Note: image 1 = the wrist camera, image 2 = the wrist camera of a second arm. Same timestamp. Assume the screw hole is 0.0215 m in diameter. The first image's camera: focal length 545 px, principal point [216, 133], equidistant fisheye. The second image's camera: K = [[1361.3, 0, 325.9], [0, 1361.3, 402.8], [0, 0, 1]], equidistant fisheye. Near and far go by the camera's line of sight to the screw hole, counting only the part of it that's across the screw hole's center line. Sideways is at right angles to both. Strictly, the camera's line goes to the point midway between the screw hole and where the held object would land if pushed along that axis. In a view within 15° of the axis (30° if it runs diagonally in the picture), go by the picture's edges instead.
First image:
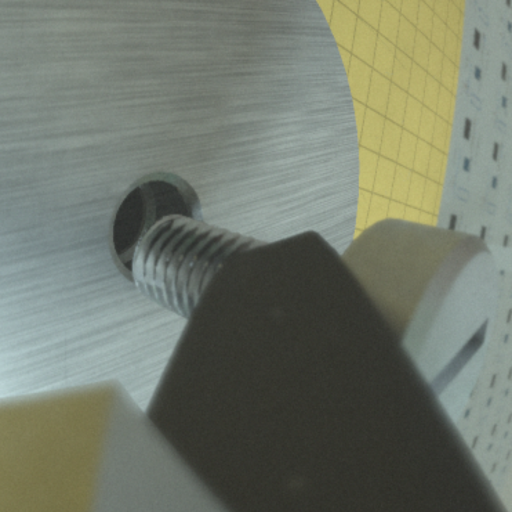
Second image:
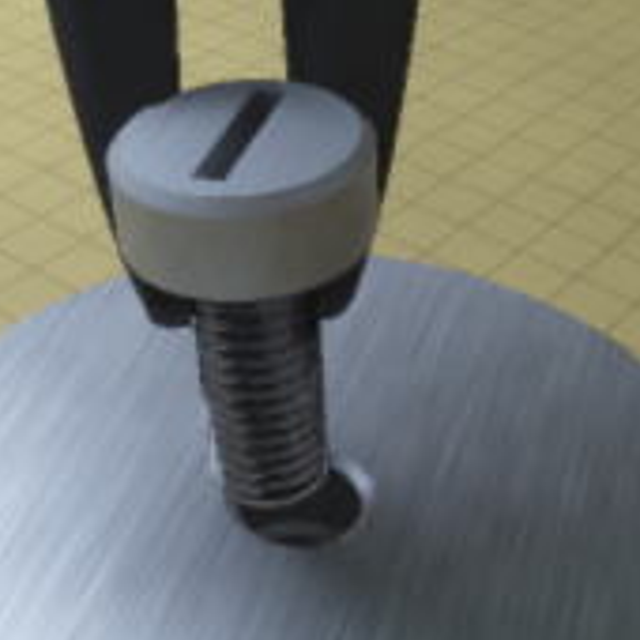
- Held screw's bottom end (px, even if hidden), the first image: [167, 257]
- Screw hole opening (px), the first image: [158, 230]
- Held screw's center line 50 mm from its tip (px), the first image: [372, 338]
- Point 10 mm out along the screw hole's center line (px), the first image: [187, 238]
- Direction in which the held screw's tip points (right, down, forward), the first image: [-0.69, -0.10, 0.72]
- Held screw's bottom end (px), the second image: [270, 470]
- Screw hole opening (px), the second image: [299, 495]
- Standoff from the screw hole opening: 3.5 mm
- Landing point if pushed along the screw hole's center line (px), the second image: [270, 485]
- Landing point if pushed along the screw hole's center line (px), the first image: [158, 254]
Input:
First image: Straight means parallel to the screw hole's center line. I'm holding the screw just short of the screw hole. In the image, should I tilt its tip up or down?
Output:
Down
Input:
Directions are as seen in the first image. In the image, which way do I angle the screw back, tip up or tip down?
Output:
Tip down
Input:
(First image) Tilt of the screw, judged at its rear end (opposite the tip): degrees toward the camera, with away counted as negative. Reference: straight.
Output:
-3°
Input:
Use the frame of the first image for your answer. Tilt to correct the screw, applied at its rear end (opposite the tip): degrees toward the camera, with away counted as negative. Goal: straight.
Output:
3°
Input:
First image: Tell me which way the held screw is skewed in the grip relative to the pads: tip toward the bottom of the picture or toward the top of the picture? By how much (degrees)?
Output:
Up, 4°
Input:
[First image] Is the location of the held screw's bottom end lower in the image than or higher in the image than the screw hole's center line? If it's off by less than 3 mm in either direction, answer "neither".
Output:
Lower
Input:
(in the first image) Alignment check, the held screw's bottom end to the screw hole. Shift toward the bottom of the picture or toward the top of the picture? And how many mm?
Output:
Up, 5.0 mm
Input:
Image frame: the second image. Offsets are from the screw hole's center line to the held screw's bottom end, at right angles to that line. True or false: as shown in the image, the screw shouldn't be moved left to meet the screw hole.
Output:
True
